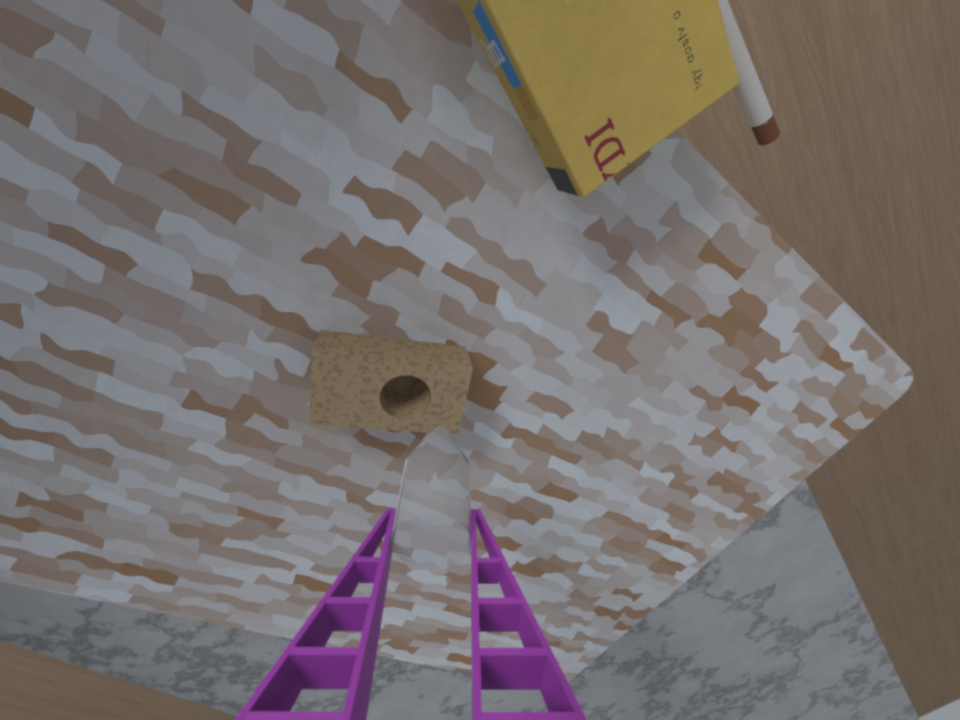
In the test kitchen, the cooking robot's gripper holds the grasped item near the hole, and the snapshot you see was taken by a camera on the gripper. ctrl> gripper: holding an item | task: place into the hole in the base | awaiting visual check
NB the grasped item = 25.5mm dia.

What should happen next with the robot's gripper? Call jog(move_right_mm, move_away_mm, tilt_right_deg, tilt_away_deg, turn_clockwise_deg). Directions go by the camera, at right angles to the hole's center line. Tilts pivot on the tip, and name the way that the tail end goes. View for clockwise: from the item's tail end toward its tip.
jog(-14.8, 4.2, 8, -1, 0)
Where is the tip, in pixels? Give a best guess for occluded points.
[440, 431]
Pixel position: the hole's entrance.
[405, 397]
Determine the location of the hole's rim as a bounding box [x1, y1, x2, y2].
[379, 375, 431, 419]
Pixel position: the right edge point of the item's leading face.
[448, 431]
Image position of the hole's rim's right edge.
[431, 395]
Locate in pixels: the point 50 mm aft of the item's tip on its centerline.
[432, 527]
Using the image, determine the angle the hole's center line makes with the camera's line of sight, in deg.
32°
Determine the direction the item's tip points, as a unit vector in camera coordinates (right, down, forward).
[-0.01, -0.49, 0.87]
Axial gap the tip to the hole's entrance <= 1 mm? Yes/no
No
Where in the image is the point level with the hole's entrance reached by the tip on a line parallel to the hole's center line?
[434, 388]
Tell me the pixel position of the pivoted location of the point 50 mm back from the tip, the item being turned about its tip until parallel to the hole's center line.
[454, 523]
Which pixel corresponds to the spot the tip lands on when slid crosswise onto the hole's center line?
[407, 443]
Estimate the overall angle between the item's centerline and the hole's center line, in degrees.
9°
